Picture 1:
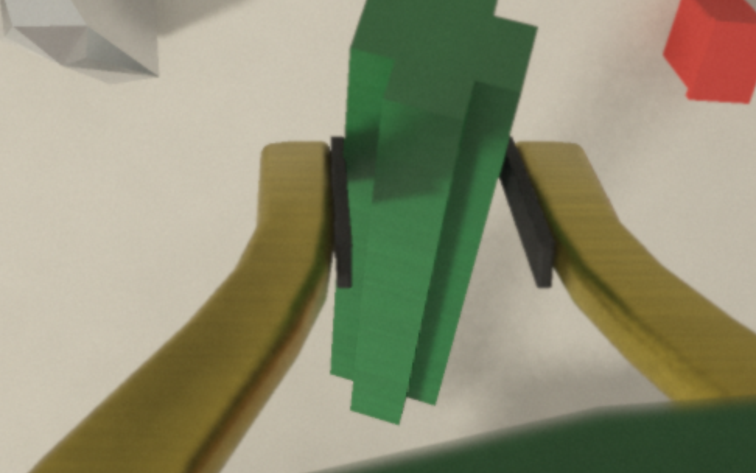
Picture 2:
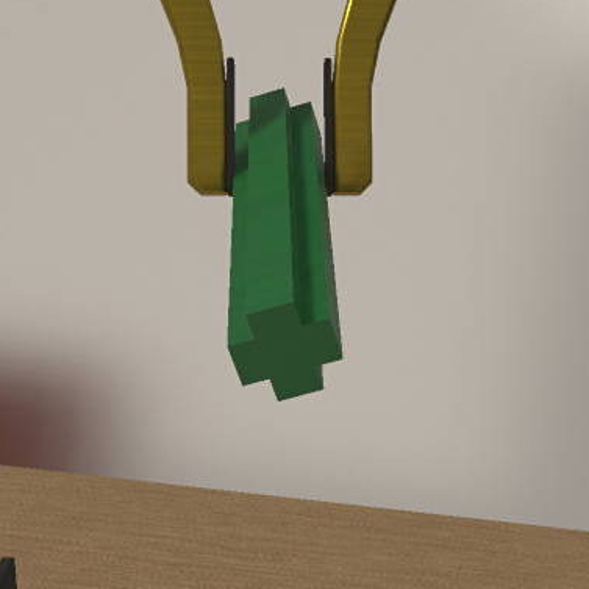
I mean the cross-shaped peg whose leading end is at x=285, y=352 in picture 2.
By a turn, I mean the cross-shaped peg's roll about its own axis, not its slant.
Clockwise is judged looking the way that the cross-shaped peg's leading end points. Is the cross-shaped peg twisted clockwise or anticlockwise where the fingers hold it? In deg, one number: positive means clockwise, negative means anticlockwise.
17.2
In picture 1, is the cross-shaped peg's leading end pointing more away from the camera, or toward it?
away
